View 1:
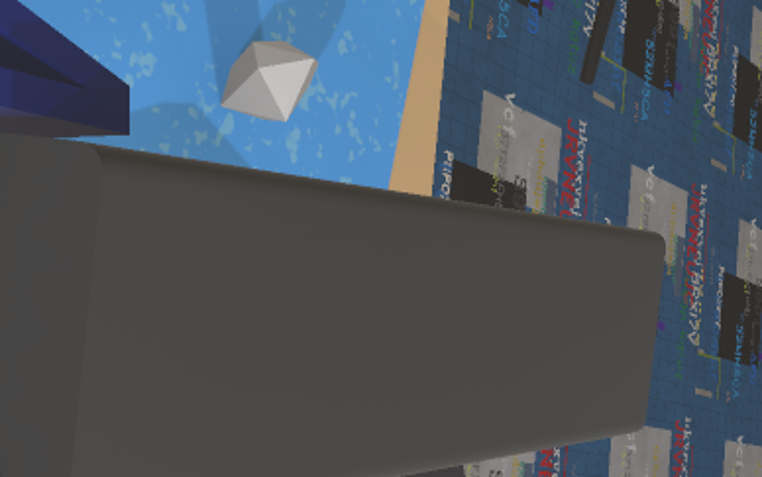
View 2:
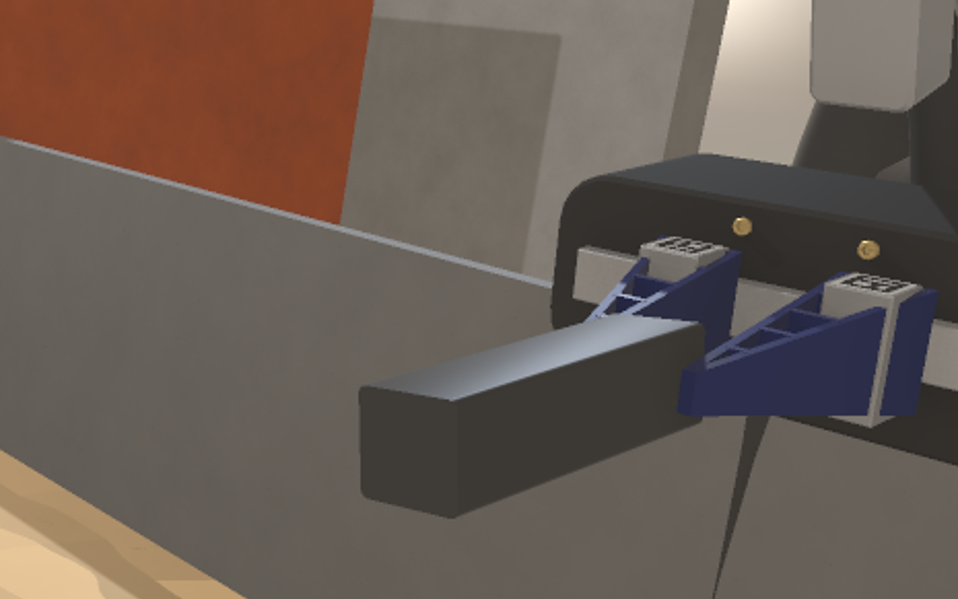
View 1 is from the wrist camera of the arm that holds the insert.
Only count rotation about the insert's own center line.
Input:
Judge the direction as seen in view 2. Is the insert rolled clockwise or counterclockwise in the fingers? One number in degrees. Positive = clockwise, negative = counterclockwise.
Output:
-7
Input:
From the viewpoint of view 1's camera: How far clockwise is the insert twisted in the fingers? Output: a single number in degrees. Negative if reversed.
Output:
7
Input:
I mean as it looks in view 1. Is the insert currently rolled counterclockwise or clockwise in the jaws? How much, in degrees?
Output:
Clockwise, 7°
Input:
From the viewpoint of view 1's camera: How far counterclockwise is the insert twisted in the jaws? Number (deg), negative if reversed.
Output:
-7
